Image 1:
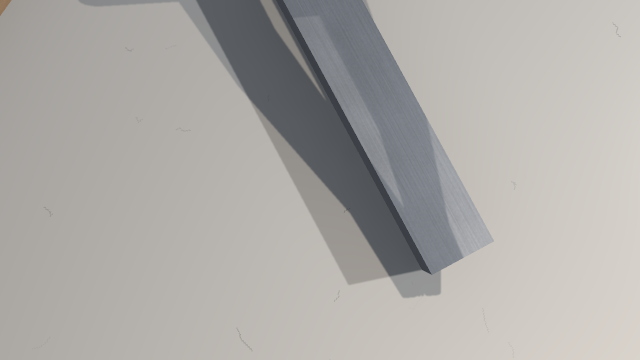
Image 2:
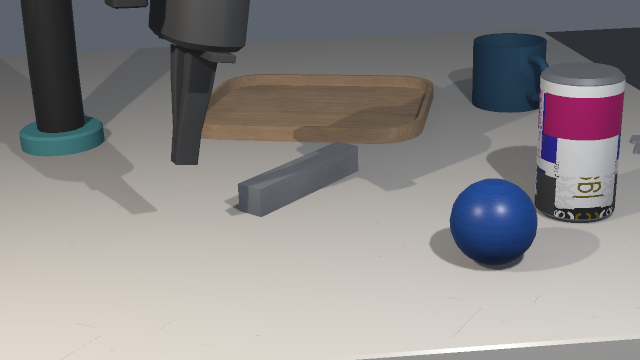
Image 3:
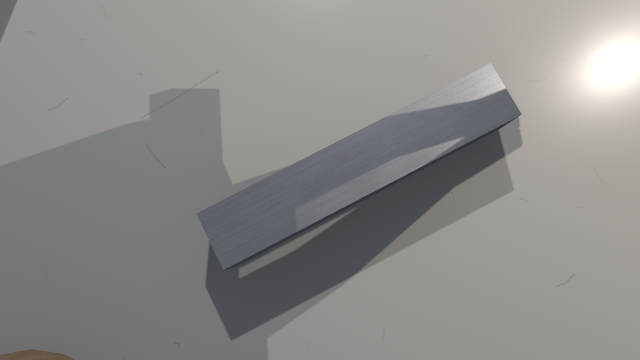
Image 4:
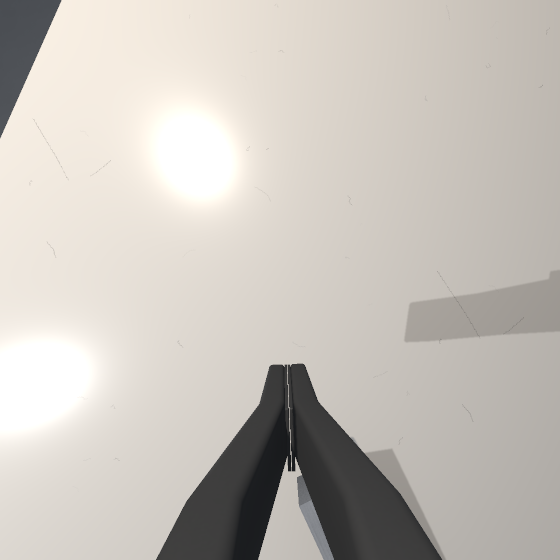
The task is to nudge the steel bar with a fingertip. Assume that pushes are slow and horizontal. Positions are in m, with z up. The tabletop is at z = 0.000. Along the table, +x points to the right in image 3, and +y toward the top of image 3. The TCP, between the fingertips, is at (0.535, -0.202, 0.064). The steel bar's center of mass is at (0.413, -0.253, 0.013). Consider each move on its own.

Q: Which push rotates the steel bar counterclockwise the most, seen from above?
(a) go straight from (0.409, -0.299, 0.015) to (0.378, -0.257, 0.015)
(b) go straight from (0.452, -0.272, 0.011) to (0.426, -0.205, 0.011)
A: (b)

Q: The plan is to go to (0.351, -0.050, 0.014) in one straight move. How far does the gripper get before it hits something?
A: About 0.208 m

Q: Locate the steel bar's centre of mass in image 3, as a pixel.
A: (358, 168)

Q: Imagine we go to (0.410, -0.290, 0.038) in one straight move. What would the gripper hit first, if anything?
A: Nothing

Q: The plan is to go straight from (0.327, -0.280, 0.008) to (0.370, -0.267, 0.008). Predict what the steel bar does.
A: It slides along with almost no turn.
